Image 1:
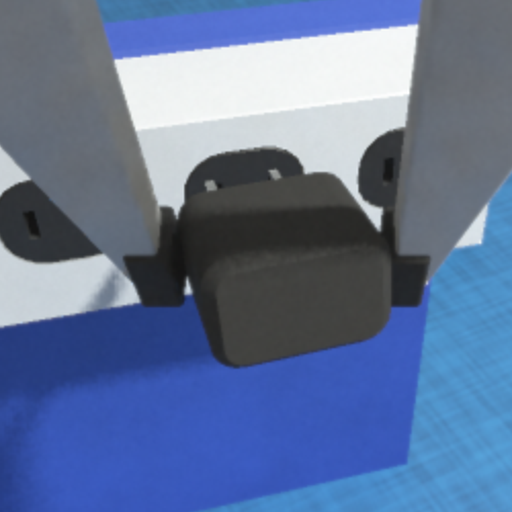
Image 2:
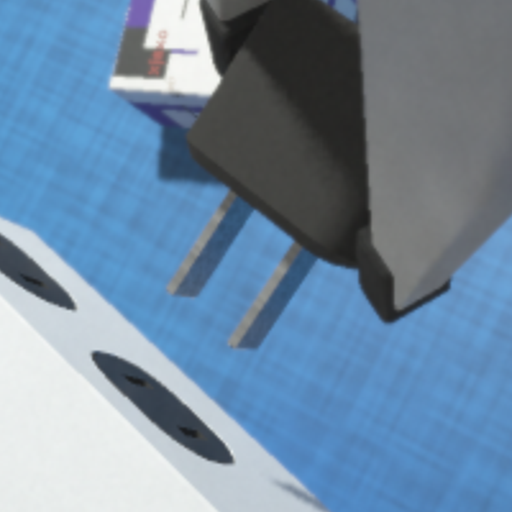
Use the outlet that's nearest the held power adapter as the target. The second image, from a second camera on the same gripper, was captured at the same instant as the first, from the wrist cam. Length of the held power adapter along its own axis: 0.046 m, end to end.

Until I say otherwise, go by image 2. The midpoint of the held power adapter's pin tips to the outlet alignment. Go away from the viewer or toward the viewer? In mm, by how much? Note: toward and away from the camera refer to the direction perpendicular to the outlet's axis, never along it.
away, 12.9 mm
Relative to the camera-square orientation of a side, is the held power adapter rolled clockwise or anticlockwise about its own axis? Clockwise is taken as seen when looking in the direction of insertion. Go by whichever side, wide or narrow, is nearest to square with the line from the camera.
clockwise
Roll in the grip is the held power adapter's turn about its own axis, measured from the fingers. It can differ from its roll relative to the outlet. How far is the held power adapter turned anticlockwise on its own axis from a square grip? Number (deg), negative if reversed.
3.1
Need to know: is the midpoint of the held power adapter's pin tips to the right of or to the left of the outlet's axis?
left
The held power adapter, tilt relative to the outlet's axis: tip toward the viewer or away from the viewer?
away
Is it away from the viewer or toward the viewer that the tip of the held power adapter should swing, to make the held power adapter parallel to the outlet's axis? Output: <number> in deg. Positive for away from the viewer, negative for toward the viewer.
-8.1
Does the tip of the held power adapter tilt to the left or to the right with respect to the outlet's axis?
right
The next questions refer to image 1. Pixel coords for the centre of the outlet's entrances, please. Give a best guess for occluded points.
(246, 193)
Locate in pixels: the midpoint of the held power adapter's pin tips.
(242, 189)
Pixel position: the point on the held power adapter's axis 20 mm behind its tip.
(266, 234)
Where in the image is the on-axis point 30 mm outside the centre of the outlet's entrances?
(278, 277)
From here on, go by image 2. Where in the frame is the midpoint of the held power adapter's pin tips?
(210, 320)
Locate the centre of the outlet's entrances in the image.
(164, 407)
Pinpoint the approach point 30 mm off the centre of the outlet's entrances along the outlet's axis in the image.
(285, 254)
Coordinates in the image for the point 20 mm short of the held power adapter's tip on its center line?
(287, 204)
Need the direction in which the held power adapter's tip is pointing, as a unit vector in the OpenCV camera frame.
[-0.56, 0.81, 0.16]
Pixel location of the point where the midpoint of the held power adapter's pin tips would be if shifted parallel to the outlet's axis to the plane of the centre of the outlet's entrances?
(137, 413)
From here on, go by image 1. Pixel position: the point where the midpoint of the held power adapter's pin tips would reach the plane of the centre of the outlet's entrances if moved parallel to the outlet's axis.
(225, 145)
